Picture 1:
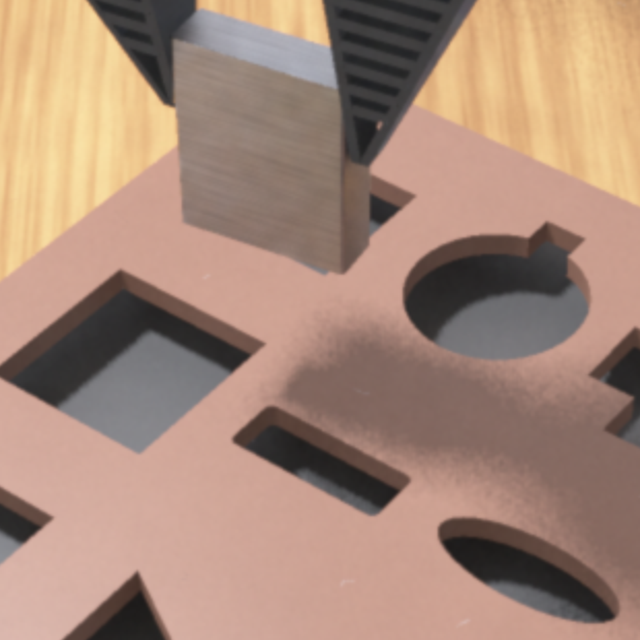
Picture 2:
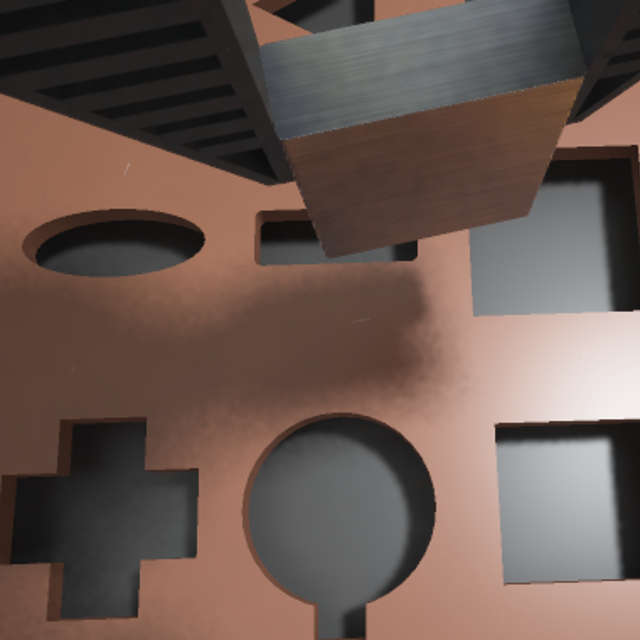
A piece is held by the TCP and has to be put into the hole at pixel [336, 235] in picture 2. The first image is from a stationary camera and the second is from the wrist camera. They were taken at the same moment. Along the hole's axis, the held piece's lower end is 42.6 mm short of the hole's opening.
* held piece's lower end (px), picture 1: (275,233)
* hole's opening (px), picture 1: (320,459)
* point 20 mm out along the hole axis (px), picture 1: (315,392)
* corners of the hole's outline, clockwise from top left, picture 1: (227,440), (269,402), (415,478), (374,518)
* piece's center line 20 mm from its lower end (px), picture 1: (273,150)
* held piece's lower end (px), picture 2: (421,205)
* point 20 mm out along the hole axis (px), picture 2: (325,195)
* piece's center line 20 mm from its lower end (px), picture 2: (421,152)
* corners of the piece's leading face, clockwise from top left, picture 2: (311,195), (514,151), (530,215), (325,259)
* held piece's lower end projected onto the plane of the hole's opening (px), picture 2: (421,289)
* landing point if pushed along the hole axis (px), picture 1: (289,383)
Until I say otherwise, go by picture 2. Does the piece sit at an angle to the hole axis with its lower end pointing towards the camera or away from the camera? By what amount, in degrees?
4.5 degrees away
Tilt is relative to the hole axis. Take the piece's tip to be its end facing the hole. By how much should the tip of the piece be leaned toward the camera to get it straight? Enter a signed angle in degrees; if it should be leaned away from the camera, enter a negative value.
4.5°
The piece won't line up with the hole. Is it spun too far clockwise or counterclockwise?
It's spun 10.8° too far counterclockwise.
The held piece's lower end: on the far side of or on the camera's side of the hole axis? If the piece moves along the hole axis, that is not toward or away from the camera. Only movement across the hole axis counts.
camera's side
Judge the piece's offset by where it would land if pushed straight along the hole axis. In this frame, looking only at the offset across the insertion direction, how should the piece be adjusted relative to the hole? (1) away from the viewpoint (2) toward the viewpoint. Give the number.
1
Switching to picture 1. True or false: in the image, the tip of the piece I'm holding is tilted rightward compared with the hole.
False
